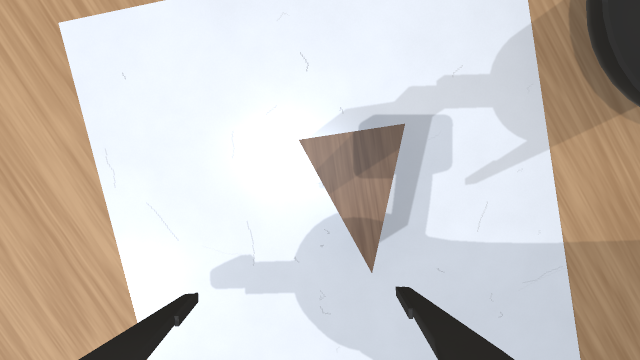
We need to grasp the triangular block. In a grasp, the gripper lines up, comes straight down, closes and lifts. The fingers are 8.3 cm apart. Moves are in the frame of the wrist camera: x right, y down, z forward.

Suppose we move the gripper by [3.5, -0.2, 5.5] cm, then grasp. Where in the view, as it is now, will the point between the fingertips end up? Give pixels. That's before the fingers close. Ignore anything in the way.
[363, 257]

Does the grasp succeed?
Yes

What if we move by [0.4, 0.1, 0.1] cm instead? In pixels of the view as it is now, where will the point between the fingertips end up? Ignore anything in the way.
[307, 294]

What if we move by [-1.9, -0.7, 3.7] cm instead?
[266, 257]
